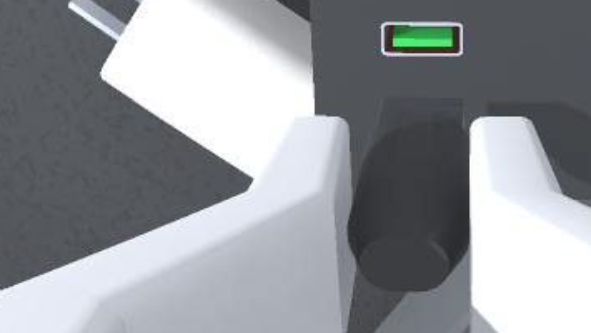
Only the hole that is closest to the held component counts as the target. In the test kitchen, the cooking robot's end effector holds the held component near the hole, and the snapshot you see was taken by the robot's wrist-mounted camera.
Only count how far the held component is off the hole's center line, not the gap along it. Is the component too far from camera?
Yes

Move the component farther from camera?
No

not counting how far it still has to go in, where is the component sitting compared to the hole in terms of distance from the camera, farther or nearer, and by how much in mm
farther, 5.2 mm

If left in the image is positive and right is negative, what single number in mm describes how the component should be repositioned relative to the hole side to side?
+1.2 mm
